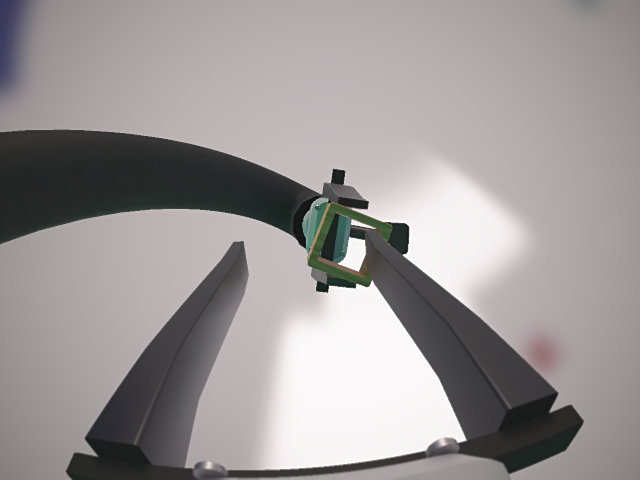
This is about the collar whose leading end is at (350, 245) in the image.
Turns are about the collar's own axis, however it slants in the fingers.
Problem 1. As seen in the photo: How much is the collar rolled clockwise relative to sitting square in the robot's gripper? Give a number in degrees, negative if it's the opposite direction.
13
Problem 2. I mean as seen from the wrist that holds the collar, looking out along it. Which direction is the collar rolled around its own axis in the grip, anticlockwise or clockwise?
anticlockwise
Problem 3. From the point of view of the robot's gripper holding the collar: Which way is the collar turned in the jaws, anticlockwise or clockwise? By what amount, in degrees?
13 degrees anticlockwise
